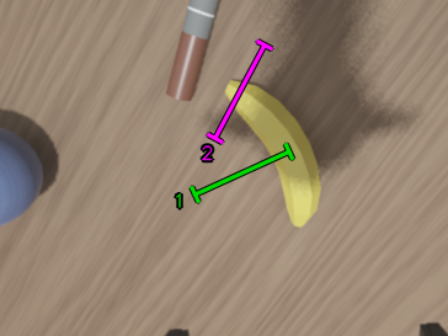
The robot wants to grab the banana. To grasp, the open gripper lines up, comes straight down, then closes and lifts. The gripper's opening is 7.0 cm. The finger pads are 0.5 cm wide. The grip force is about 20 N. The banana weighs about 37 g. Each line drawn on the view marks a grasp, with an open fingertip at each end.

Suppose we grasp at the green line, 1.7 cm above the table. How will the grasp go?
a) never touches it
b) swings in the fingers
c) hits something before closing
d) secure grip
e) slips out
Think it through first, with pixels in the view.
Open fingertips: [195, 194] and [289, 151]
Way in: a finger hits the banana at [290, 156].
Answer: c
